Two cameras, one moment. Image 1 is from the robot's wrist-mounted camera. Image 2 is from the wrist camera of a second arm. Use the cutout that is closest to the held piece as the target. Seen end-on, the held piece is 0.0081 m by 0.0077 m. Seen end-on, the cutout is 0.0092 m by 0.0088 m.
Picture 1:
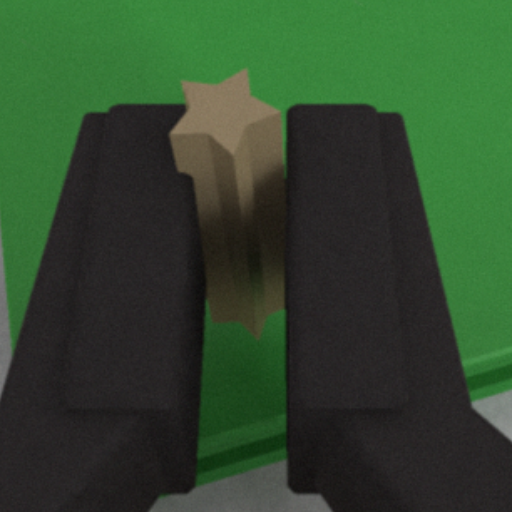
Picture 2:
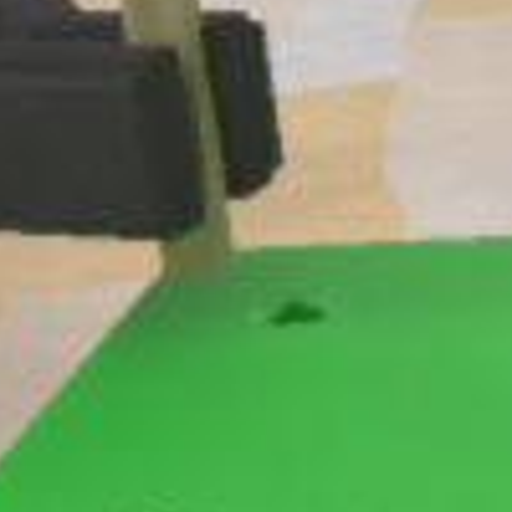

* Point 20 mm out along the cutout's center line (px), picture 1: (223, 131)
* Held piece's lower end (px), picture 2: (199, 271)
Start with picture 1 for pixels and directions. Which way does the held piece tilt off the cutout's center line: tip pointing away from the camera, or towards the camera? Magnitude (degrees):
Away, 1 degree
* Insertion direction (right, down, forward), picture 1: [0.00, 0.66, 0.75]
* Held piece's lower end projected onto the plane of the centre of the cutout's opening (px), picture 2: (206, 314)
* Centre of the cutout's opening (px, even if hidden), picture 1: (231, 240)
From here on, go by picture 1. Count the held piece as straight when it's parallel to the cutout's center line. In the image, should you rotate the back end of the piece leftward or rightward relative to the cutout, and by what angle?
Rightward, 3°
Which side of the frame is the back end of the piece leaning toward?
Left
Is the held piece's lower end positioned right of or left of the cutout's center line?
Right
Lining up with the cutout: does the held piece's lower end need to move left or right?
Left
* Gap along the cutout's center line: 5.0 mm
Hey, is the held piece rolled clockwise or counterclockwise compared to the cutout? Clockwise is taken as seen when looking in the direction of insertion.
Clockwise
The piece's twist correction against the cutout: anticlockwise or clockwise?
The twist correction is anticlockwise.
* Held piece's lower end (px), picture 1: (249, 301)
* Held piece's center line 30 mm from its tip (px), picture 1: (223, 117)
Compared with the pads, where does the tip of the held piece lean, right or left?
Right
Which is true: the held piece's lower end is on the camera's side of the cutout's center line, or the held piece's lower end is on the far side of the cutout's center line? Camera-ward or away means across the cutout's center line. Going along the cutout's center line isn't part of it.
Camera's side
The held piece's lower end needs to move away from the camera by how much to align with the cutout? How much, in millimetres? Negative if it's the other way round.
10.2
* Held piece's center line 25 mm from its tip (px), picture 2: (164, 40)
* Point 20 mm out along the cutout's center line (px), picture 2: (269, 133)
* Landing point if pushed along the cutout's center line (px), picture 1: (250, 323)
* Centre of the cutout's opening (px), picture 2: (295, 312)
